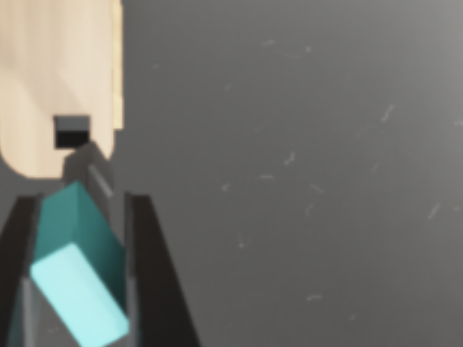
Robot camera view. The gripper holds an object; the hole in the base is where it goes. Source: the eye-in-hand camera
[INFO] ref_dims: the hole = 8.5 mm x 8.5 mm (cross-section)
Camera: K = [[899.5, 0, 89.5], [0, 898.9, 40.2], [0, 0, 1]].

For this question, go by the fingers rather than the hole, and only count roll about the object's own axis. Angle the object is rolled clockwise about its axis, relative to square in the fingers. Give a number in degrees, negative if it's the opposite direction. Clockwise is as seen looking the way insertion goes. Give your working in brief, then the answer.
Across its tip, its midline runs from (76, 166) to (100, 152)
Square in the fingers, that would run from (74, 159) to (103, 159)
So it's rolled about 31° anticlockwise
Answer: -31
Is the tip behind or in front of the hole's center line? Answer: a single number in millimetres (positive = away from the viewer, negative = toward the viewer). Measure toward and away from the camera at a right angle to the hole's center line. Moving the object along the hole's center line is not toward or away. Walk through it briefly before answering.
Tip at (88, 159), hole at (72, 132)
Gap along the axis ≈ 9.9 mm
Pushed straight in, it lands at (88, 143)
Its miss has a component of 10.6 px away from the viewer
Scale that way ≈ 3.93 px/mm
Offset = 10.6 / 3.93 = 2.7 mm
Answer: 2.7
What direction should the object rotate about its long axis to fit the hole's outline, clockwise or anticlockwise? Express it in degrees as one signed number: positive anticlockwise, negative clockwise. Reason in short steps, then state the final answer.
Across its tip, its midline runs from (76, 166) to (100, 152)
Matched to the hole, that would run from (74, 159) to (103, 159)
So it's rolled about 31° anticlockwise
Answer: -31
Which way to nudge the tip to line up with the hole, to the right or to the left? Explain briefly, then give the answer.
Tip at (88, 159), hole at (72, 132)
Gap along the axis ≈ 9.9 mm
Pushed straight in, it lands at (88, 143)
Its miss has a component of 17.1 px to the right
Scale that way ≈ 4.19 px/mm
Offset = 17.1 / 4.19 = 4.1 mm
Answer: Left
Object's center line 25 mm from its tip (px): (85, 208)
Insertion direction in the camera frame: [0.01, -0.26, 0.97]
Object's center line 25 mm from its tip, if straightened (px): (87, 207)
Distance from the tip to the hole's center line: 4.9 mm
